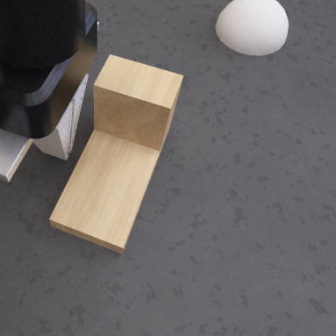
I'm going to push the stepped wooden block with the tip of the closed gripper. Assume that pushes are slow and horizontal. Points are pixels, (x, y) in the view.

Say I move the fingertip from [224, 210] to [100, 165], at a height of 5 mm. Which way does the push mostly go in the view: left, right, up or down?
left

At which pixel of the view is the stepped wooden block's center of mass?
[125, 135]

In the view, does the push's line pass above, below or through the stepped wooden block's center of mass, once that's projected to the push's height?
Below it

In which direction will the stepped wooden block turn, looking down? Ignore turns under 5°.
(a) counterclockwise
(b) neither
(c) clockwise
c
